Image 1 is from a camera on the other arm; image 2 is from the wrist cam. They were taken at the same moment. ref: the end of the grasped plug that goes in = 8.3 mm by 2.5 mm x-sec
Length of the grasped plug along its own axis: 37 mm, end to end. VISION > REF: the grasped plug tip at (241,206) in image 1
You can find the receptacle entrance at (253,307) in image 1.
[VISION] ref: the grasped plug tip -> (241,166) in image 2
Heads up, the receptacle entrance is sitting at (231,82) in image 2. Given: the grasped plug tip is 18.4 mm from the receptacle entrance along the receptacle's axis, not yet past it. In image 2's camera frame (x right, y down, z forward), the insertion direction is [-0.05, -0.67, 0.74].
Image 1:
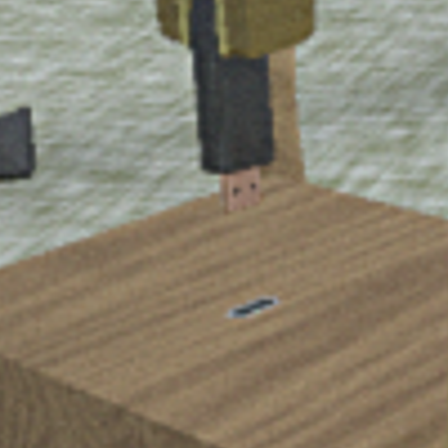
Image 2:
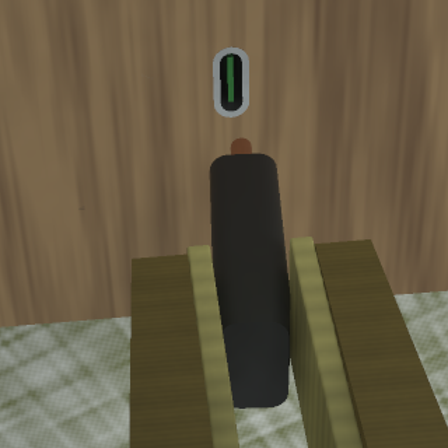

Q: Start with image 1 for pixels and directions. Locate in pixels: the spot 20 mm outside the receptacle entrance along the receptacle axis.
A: (245,197)
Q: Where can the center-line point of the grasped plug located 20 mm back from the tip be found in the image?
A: (233,92)
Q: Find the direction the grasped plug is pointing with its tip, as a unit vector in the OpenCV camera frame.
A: [0.07, 1.00, 0.06]
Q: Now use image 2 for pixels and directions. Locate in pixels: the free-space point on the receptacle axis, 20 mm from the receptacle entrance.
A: (248,170)
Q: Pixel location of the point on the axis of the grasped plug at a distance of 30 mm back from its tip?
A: (251,320)
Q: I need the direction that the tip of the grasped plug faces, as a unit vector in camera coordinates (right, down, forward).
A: [0.02, -0.63, 0.78]
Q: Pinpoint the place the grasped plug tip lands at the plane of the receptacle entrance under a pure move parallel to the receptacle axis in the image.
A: (226,86)
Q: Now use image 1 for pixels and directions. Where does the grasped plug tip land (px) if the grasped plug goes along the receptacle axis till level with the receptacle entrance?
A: (248,307)
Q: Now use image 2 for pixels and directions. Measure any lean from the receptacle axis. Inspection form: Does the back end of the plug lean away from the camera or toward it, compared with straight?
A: The back end leans 4° toward the camera.
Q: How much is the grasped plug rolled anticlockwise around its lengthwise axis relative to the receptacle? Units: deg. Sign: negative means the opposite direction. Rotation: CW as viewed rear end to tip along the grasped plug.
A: 0
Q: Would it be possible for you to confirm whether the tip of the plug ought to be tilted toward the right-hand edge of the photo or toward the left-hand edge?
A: It ought to be tilted toward the left-hand edge.
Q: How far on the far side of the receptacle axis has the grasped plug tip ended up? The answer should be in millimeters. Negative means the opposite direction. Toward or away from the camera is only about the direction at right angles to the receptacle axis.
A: 0.4
